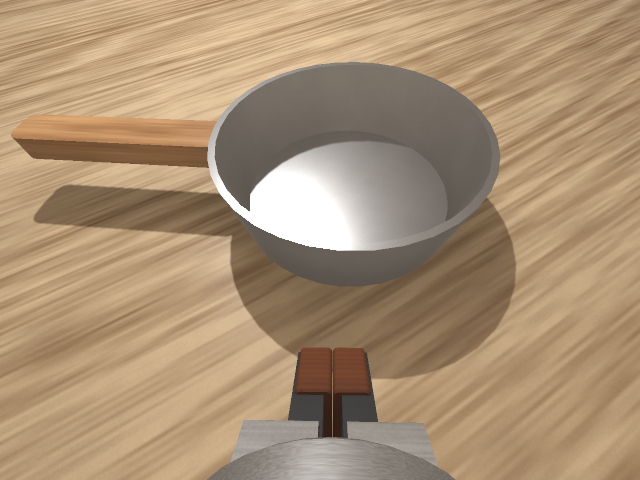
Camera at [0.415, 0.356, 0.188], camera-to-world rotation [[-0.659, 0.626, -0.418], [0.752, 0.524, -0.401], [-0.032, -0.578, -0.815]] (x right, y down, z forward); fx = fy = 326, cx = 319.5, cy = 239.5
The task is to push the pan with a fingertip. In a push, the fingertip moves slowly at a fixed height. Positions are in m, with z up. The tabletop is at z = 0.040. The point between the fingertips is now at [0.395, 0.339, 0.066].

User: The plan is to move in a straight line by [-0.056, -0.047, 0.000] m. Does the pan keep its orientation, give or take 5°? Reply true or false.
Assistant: true

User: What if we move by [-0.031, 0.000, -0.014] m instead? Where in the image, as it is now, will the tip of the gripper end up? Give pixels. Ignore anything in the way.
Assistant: [379, 327]

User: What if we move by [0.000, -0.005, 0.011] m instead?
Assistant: [320, 360]

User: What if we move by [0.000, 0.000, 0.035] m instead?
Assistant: [332, 348]

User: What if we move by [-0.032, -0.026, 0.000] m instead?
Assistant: [334, 276]

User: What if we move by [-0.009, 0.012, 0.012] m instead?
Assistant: [381, 375]

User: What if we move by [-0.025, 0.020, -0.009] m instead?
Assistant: [415, 369]
